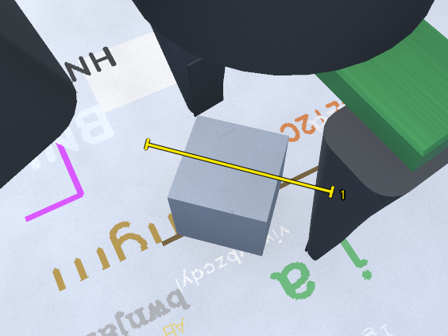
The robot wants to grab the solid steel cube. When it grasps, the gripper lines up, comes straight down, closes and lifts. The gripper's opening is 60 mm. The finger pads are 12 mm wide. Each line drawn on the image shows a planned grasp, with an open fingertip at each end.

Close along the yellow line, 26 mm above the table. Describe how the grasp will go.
It's held firmly, and lifts cleanly.
